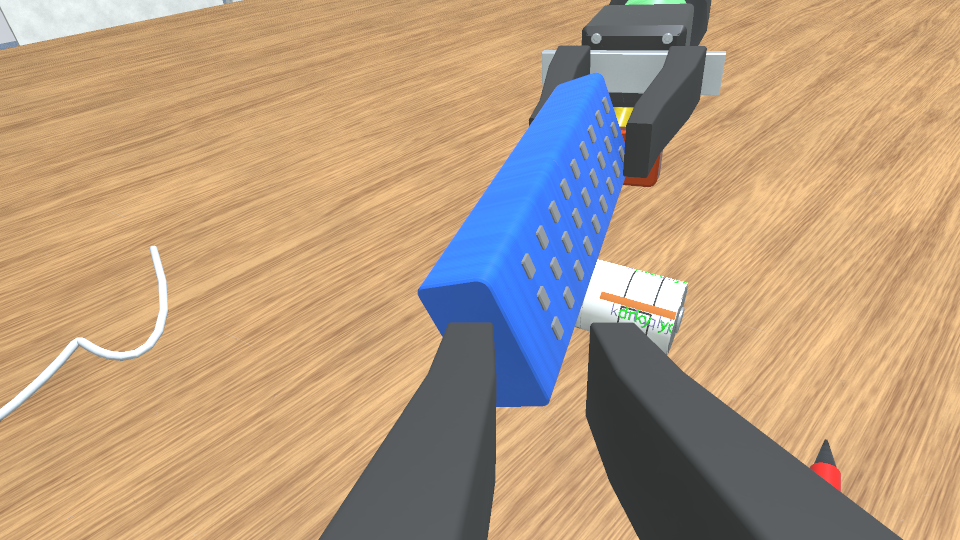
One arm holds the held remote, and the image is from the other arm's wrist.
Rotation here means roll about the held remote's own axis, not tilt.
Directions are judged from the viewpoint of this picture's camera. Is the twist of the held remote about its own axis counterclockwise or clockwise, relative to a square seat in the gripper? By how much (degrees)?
19° counterclockwise
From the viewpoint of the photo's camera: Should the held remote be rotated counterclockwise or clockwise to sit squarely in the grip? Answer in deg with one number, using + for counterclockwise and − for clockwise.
-19
